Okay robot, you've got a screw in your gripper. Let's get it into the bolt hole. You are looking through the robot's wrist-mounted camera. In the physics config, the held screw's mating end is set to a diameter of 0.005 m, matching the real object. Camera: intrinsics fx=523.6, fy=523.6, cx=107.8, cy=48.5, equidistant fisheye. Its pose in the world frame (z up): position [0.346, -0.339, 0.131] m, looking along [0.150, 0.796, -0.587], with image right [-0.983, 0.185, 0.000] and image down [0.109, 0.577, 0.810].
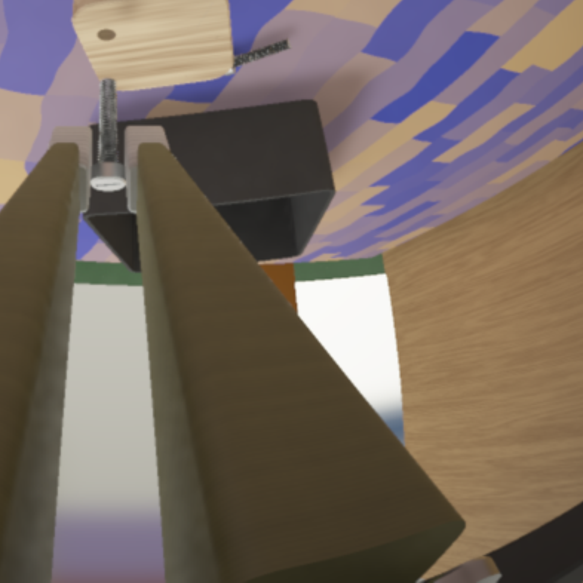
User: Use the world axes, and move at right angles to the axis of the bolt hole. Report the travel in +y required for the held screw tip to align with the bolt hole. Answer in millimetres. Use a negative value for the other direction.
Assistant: -0.1
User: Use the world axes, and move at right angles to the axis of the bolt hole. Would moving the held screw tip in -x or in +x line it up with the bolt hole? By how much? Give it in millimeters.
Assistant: +x, 0.5 mm
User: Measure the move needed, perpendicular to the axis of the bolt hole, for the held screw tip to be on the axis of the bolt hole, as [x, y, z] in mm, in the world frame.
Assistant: [0.5, -0.1, 0.0]
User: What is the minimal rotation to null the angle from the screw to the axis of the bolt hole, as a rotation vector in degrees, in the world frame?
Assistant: [0, 0, 0]
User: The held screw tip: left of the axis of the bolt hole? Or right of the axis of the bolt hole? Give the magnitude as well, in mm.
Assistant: Right, 0.6 mm
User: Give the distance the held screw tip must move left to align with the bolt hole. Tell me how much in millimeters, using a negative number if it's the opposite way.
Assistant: 0.6
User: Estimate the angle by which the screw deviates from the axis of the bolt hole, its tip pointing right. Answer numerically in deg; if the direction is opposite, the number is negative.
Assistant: 0
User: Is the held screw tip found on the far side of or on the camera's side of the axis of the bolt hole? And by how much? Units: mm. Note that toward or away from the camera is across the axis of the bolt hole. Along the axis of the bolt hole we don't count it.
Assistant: 0.0 mm
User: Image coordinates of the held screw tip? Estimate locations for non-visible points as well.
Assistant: [108, 82]
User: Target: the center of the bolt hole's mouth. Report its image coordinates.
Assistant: [106, 35]
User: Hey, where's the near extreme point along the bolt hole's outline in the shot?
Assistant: [106, 29]
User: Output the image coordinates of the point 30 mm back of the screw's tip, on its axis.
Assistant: [108, 180]
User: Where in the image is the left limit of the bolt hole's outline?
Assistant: [96, 34]
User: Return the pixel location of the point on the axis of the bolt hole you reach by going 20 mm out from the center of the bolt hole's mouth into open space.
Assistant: [106, 91]
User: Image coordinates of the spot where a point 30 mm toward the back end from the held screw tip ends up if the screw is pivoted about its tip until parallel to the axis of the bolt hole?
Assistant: [108, 180]
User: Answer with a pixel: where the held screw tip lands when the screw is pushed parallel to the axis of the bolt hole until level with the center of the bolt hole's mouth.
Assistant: [108, 35]
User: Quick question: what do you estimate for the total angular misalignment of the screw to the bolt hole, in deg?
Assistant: 0°
